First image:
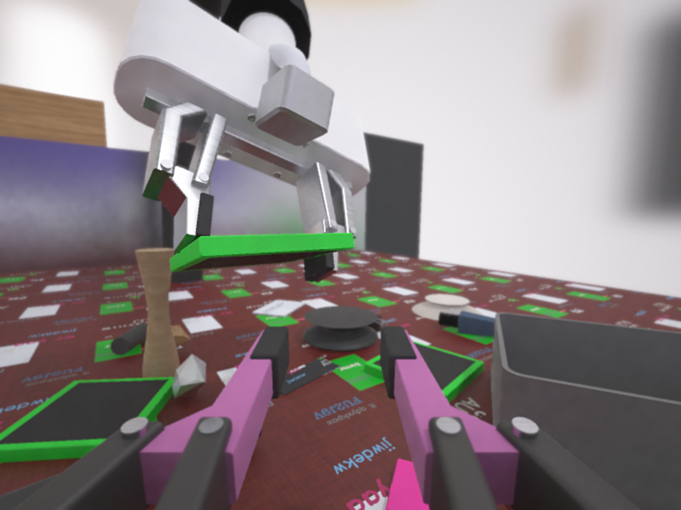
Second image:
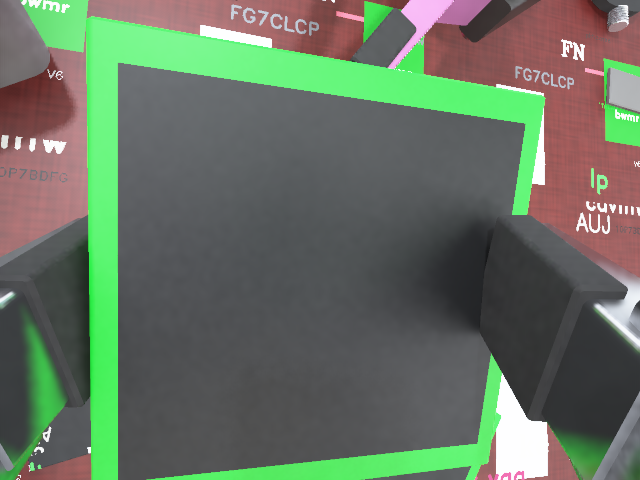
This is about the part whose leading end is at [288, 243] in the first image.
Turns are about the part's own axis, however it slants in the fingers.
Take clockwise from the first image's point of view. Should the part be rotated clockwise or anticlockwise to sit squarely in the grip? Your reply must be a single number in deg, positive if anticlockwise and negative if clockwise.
-15.9

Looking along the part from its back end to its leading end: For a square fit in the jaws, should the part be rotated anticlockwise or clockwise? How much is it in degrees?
15.9 degrees anticlockwise
